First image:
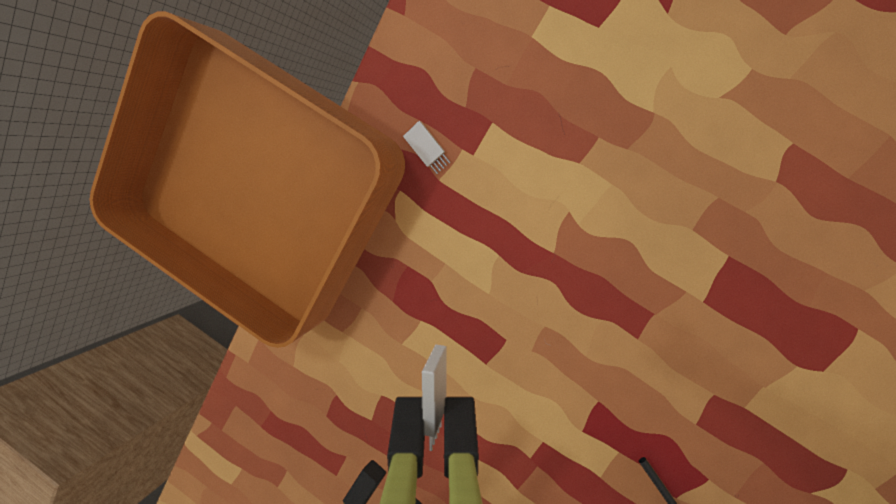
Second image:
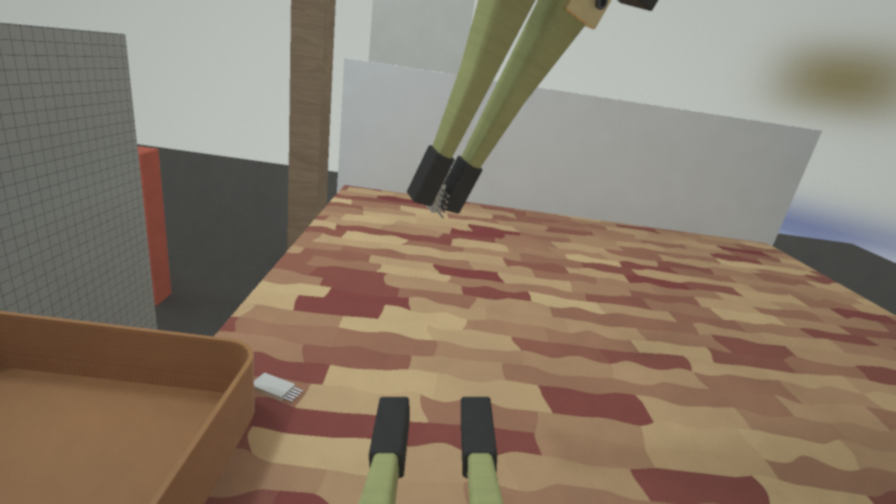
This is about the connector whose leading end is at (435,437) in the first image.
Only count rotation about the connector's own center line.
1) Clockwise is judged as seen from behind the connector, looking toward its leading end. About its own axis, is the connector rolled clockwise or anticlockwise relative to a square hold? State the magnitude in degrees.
15° clockwise
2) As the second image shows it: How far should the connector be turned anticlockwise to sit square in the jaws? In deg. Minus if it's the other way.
-15
